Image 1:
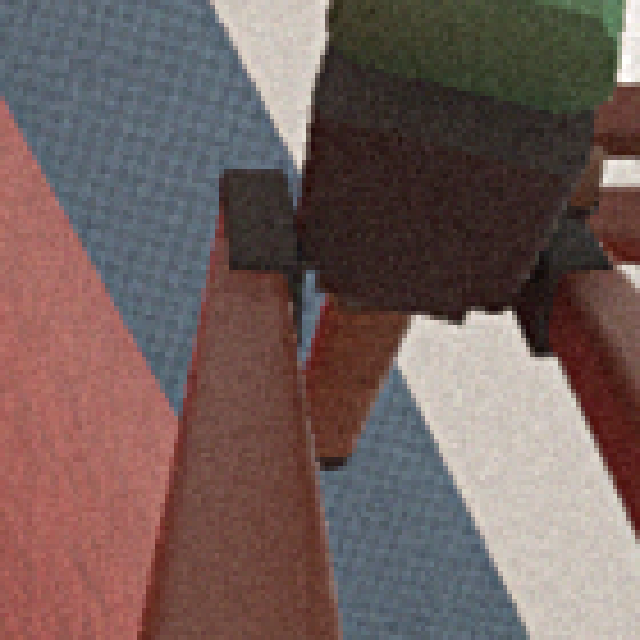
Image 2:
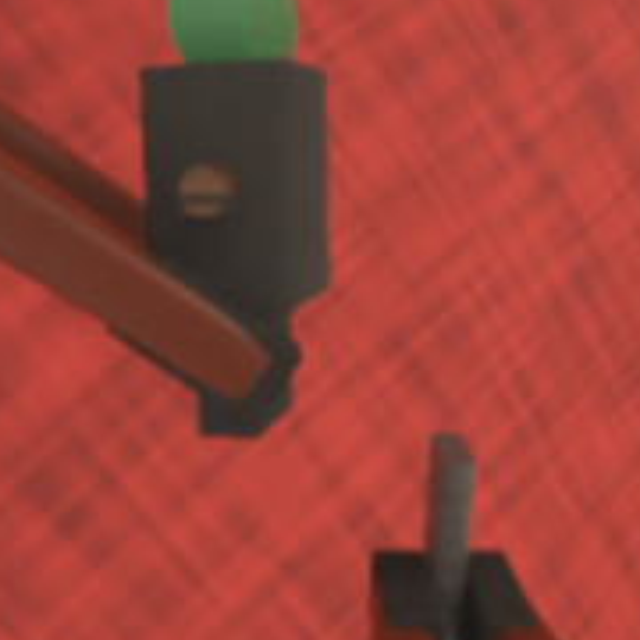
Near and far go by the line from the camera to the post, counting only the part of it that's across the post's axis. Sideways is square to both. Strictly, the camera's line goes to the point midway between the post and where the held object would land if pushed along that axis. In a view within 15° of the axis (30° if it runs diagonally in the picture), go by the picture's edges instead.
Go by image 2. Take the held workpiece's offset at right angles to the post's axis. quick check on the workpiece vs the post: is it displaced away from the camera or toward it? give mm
away from the camera, 6.8 mm
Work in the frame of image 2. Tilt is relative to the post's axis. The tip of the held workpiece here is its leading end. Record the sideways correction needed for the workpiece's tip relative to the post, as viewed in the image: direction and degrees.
Left, 2°
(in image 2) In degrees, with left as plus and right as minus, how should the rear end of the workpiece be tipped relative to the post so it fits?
-2°
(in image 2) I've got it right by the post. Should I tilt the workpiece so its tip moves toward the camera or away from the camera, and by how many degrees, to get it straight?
Tip away from the camera, 2°
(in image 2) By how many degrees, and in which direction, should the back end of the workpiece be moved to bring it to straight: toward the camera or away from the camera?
2°, toward the camera
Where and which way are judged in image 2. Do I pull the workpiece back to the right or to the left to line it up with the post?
right
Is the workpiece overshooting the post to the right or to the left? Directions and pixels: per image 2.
left
